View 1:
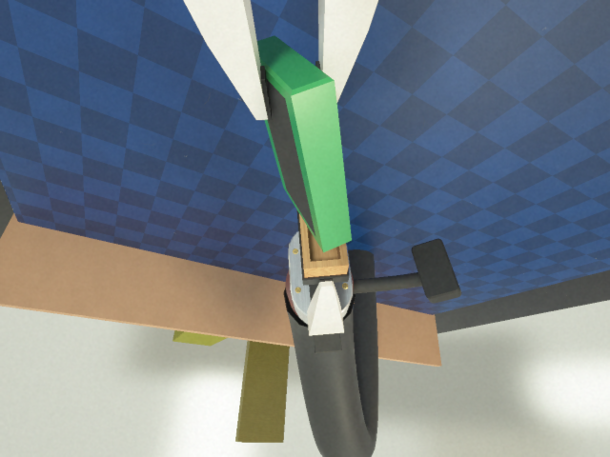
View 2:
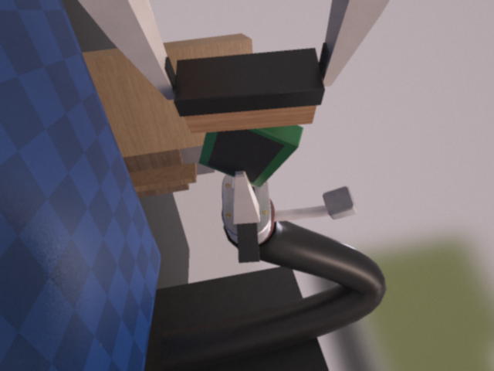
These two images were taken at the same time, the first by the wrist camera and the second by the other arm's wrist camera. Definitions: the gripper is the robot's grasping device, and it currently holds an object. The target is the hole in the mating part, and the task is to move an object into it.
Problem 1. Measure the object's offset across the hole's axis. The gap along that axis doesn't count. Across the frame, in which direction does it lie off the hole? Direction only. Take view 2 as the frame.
right
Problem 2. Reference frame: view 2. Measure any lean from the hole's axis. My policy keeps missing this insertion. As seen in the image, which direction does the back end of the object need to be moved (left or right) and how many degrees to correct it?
Right, 18 degrees
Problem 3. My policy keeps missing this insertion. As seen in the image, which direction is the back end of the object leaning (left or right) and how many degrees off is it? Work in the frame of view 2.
Left, 18 degrees
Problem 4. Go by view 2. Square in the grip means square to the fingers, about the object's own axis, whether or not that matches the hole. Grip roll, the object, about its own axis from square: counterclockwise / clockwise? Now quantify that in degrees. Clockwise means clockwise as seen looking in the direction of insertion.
counterclockwise, 19°
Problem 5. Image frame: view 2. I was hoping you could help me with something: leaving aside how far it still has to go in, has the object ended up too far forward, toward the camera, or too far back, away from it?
back
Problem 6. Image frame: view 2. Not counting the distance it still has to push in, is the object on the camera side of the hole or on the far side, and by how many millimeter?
On the far side, 3.9 mm.
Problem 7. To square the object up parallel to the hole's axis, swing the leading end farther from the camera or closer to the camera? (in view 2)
farther
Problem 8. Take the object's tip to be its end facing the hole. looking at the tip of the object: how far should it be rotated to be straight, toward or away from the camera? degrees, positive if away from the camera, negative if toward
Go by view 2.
+6°
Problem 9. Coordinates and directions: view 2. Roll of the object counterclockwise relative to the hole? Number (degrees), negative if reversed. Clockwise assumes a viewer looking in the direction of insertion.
20
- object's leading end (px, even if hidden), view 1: [314, 212]
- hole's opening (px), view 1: [320, 213]
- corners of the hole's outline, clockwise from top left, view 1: [302, 172], [329, 170], [340, 259], [310, 261]
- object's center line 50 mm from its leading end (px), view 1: [297, 130]
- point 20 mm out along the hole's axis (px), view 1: [320, 194]
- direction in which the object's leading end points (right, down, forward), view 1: [0.17, 0.67, 0.72]
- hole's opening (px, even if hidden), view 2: [249, 111]
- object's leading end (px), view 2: [259, 118]
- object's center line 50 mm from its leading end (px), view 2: [240, 153]
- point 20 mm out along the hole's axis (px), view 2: [251, 132]
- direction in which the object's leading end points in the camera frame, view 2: [0.26, -0.32, -0.91]
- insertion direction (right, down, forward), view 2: [-0.06, -0.42, -0.90]
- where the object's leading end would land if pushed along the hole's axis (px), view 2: [259, 105]
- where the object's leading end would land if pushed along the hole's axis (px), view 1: [314, 222]
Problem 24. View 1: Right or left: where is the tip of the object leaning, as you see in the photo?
right
